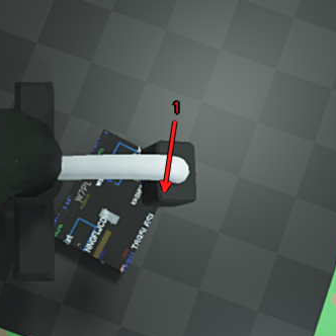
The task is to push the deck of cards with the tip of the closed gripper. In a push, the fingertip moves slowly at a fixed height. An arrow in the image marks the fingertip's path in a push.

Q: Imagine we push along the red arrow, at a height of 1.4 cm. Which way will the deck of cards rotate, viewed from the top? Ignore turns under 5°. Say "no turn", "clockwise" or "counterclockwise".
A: clockwise
